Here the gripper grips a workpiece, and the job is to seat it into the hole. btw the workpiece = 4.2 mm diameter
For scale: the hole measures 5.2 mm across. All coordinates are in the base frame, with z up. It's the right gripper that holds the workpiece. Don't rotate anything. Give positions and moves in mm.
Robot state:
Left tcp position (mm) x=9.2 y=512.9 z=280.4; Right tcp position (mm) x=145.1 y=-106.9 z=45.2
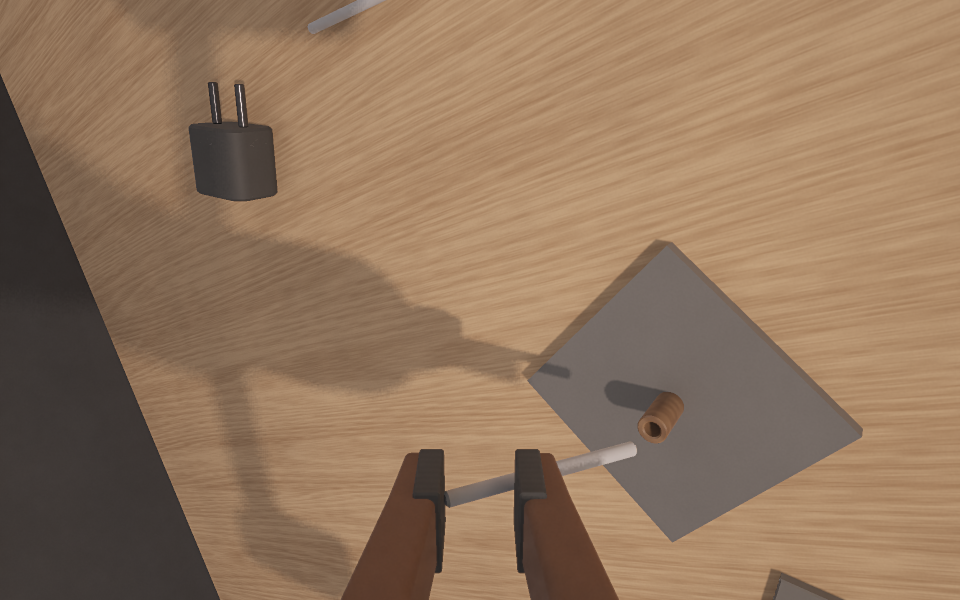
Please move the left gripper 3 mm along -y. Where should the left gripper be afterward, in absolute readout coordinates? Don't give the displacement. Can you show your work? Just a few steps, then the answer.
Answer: Now at x=9.2 y=512.9 z=280.4
Move by x=0.0 y=-3.0 z=0.0
x: 9.2 + 0.0 = 9.2
y: 512.9 - 3.0 = 509.9
z: 280.4 + 0.0 = 280.4
So: x=9.2 y=509.9 z=280.4

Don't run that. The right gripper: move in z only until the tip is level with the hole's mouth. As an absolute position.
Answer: x=145.1 y=-106.9 z=27.8
